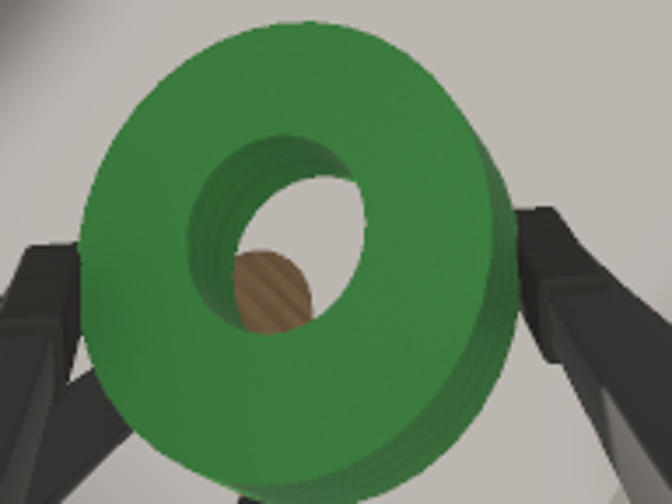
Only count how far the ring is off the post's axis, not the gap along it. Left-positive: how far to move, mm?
6.1 mm
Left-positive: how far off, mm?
-6.1 mm
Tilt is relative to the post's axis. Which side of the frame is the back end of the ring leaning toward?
Left
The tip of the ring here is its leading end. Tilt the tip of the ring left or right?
Left
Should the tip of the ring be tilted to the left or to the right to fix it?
The tip should be tilted to the left.
